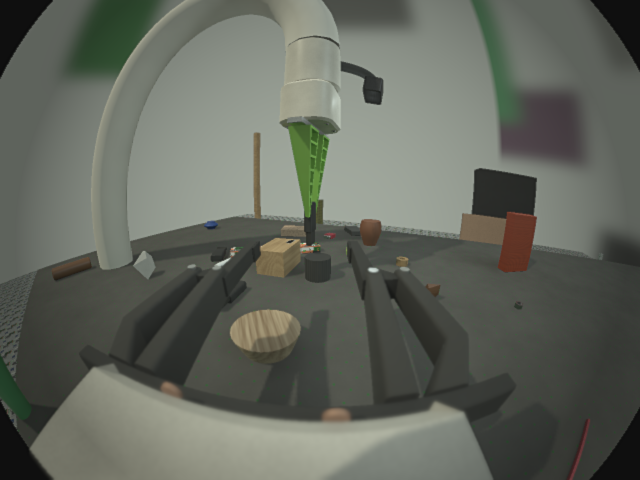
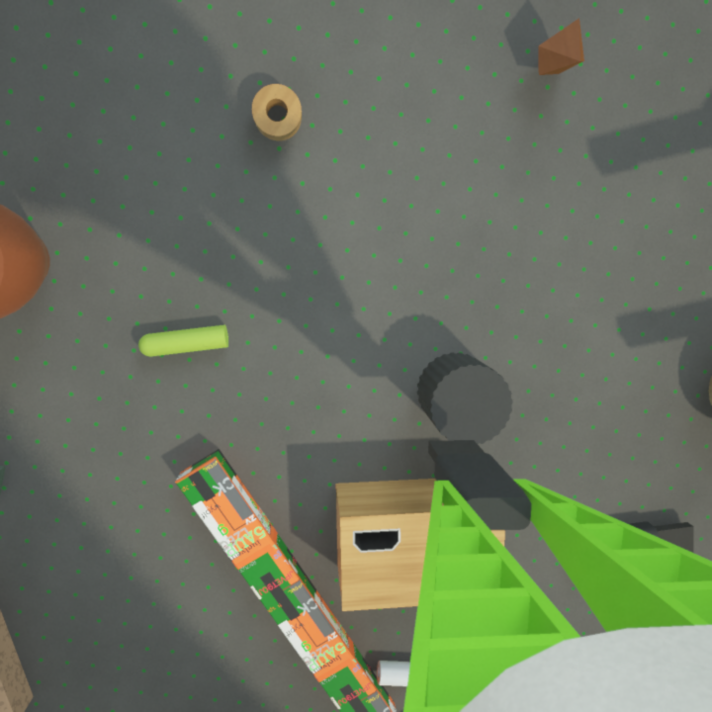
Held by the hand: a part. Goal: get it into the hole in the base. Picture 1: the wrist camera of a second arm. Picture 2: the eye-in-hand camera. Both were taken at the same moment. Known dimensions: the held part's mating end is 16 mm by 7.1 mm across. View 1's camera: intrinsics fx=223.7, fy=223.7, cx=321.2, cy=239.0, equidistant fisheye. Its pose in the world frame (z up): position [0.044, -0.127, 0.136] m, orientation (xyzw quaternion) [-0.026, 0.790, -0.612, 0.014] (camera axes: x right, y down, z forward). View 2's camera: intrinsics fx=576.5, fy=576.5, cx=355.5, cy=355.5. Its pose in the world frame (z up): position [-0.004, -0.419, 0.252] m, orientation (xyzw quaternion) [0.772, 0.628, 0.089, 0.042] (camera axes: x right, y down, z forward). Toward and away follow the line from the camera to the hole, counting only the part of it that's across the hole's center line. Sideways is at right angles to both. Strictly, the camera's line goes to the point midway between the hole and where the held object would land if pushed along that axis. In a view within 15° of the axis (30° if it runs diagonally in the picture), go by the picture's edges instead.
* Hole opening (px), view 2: (376, 540)
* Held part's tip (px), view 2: (450, 449)
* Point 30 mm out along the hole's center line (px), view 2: (388, 587)
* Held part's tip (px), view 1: (310, 244)

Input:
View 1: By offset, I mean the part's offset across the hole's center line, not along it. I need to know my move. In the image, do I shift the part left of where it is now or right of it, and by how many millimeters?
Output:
Left of it, 25 mm

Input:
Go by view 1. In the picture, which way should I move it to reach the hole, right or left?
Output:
left

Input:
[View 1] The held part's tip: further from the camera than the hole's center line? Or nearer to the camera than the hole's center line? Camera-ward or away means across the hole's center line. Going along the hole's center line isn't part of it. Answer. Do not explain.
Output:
Nearer

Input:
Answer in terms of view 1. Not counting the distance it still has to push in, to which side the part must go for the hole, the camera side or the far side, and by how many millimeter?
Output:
To the far side, 36 mm.
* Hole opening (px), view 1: (290, 241)
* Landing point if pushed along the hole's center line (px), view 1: (310, 249)
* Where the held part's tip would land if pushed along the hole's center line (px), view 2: (446, 444)
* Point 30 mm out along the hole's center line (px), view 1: (289, 219)
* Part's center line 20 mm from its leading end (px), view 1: (310, 227)
